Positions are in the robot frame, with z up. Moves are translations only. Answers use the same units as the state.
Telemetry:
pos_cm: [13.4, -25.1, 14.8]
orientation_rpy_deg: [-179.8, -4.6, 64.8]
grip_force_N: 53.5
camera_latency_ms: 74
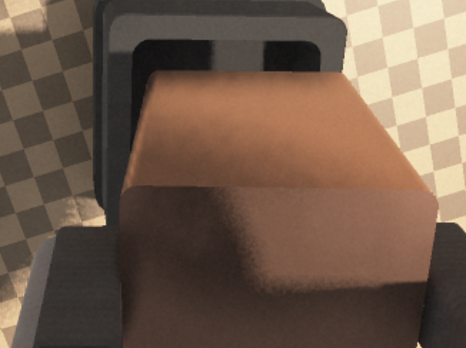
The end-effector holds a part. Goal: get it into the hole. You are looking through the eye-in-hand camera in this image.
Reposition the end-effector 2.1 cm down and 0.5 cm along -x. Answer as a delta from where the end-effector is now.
[-0.5, 0.0, -2.1]
